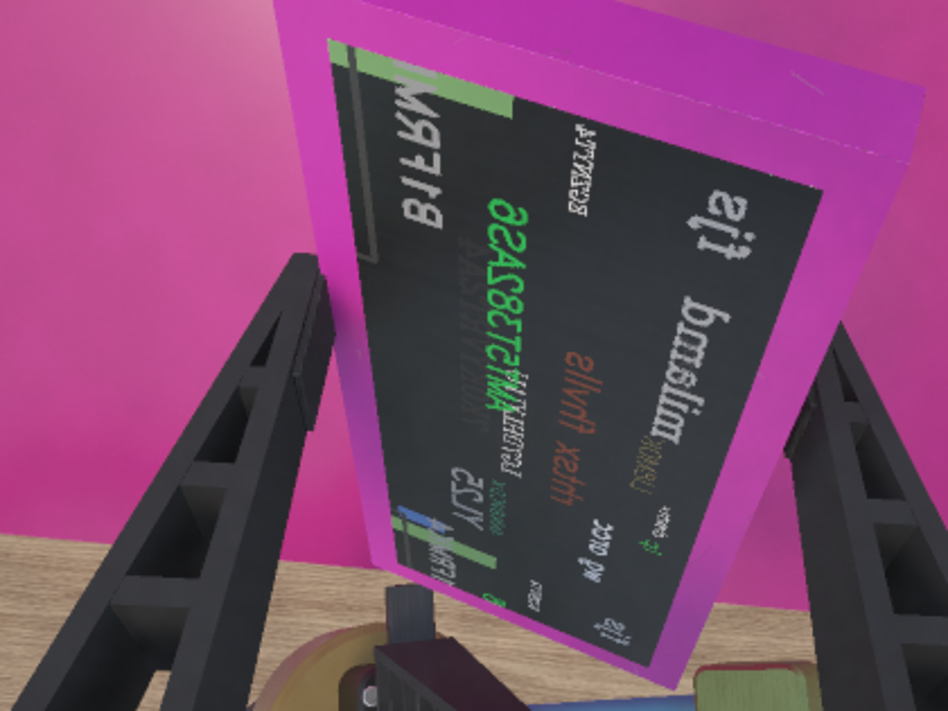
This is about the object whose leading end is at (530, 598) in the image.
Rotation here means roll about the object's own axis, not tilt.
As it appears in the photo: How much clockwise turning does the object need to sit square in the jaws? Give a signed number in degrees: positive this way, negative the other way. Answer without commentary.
-20.2
